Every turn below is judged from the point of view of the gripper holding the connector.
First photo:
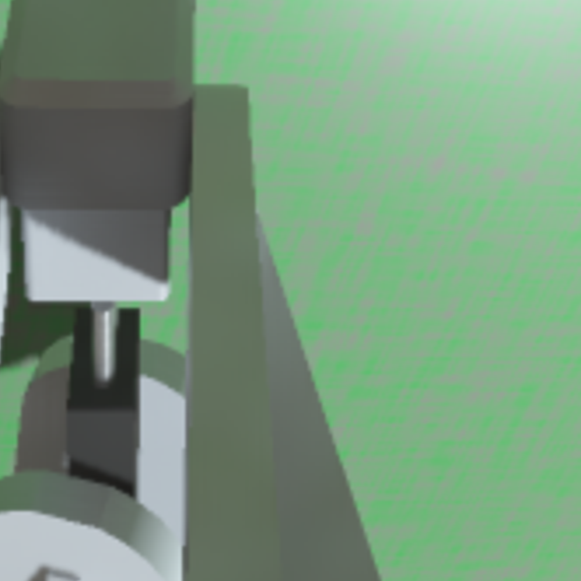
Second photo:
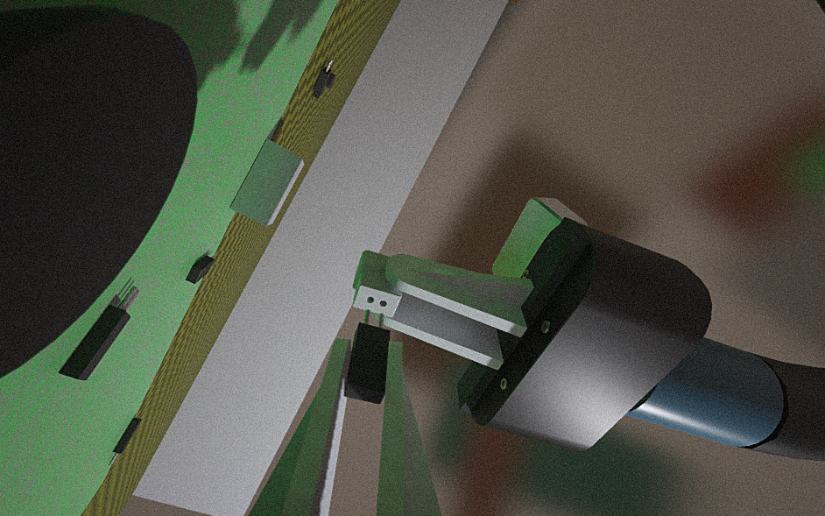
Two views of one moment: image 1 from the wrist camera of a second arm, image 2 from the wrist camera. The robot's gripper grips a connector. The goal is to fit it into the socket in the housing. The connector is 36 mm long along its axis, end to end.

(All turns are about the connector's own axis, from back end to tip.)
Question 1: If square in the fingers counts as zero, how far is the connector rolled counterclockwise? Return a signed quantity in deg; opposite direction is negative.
-15

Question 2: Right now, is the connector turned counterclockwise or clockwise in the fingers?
Clockwise
